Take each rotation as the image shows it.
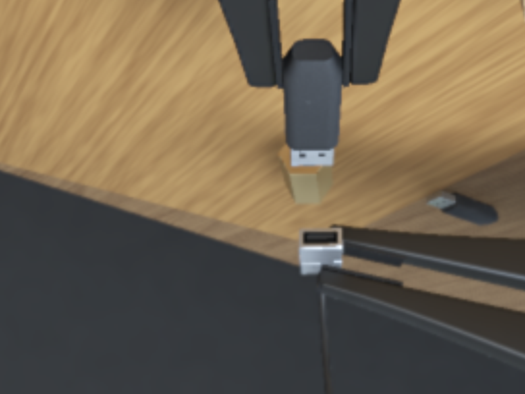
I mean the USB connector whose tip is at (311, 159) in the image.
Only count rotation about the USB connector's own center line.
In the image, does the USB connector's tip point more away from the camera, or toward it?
Away
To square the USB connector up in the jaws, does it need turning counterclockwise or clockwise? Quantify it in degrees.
0°
